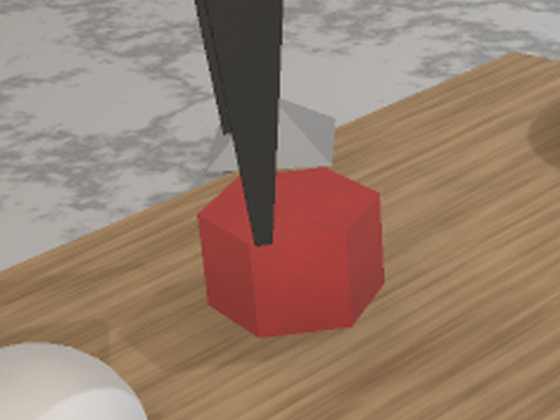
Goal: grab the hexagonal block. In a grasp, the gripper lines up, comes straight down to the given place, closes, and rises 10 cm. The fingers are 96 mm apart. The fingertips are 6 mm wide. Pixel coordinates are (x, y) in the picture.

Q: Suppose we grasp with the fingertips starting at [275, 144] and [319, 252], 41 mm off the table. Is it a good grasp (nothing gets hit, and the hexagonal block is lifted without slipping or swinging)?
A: No.
